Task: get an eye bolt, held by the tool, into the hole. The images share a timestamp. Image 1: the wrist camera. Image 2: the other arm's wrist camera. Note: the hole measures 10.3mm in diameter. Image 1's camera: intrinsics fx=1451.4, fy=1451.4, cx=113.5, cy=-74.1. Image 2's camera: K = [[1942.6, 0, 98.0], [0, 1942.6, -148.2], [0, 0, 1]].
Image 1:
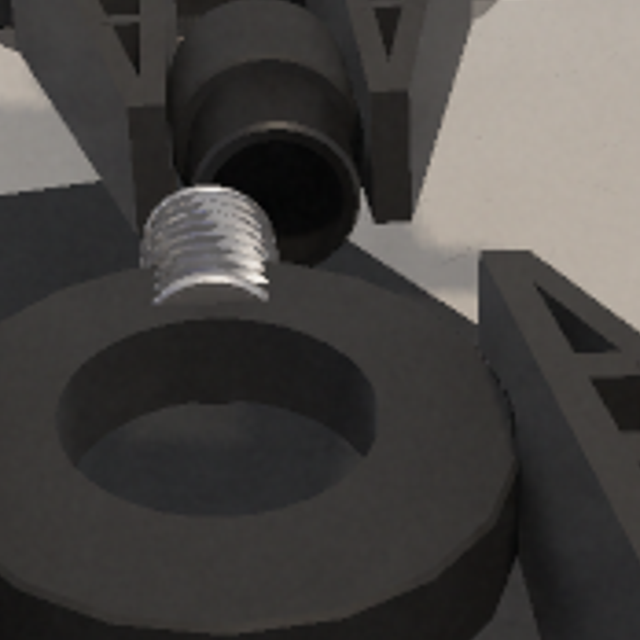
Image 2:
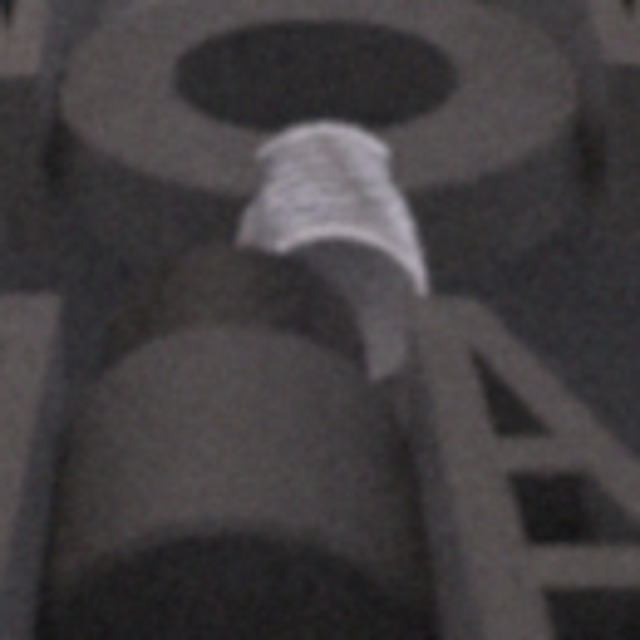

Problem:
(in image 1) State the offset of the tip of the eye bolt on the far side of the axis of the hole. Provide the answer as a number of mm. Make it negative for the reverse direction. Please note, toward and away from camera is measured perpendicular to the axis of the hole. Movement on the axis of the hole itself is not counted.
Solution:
0.2
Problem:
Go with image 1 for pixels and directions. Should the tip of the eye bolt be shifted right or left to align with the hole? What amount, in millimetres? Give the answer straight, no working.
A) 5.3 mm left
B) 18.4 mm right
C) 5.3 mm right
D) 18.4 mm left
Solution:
C
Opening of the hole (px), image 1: [275, 202]
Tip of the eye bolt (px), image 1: [208, 243]
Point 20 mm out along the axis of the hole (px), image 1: [297, 354]
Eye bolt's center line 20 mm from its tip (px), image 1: [216, 411]
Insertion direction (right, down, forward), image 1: [0.04, -0.29, 0.96]
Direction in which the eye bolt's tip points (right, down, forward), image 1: [0.04, -0.29, 0.96]
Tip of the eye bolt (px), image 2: [335, 313]
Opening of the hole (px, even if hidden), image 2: [234, 357]
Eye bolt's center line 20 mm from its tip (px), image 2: [317, 143]
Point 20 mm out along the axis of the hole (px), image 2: [232, 173]
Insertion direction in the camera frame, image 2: [-0.06, 0.30, -0.95]
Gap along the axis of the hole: 4.9 mm
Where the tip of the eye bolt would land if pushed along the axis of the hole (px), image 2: [340, 365]
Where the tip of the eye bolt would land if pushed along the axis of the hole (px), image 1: [206, 211]
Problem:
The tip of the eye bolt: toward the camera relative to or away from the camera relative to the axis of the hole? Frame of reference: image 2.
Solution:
Away
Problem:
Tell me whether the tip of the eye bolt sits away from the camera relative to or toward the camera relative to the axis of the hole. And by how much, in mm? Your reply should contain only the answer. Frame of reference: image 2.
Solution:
Away, 0.7 mm
